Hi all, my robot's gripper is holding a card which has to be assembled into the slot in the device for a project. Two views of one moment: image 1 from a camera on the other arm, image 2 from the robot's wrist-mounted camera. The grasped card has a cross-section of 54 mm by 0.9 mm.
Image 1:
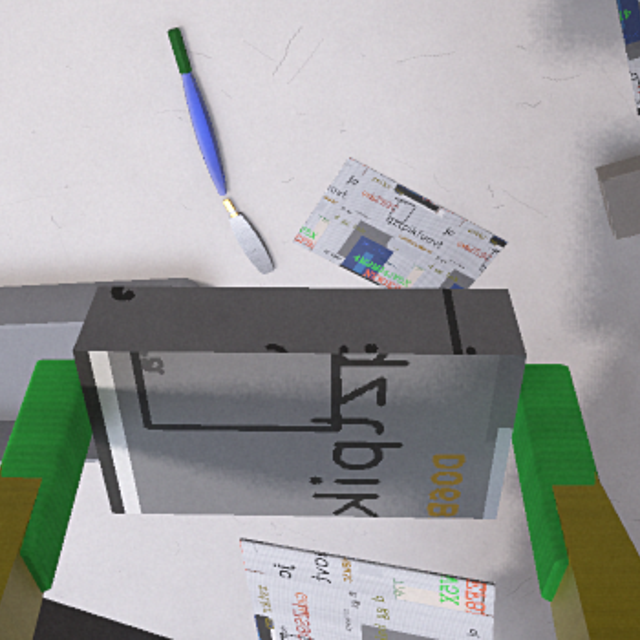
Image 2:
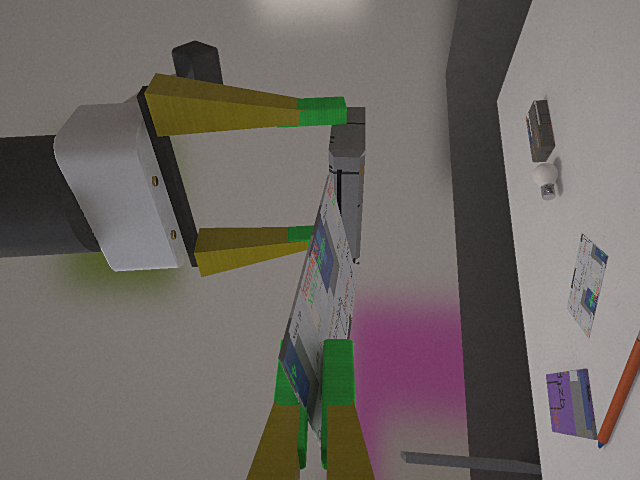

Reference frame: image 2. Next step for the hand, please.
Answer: Tilt the card's rear end 4.2 degrees right and 4.2 degrees farther from the camera, pivoting on its tip. Turn it 13.3 degrees clockwise, as seen from its rear end. Move the card 2 mm left and 13 mm farther from the camera. Then guide it straight in.
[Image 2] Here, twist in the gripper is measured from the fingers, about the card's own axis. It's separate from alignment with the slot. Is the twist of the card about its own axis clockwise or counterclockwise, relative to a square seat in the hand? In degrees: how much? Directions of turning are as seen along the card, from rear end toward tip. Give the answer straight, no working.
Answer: 13.0 degrees counterclockwise
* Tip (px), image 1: (361, 560)
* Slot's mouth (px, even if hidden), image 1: (297, 501)
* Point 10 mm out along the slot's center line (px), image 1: (298, 533)
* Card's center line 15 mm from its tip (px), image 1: (365, 605)
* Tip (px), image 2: (343, 230)
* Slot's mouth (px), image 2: (339, 217)
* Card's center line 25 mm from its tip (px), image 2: (336, 269)
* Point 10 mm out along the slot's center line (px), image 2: (338, 231)
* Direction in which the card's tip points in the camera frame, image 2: [0.15, -0.61, 0.77]
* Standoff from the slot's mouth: 23 mm
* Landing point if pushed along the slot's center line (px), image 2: (345, 196)
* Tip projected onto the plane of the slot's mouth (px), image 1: (364, 489)
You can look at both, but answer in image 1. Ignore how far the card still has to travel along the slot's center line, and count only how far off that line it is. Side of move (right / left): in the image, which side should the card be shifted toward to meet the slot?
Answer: Left
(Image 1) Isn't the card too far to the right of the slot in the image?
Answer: Yes
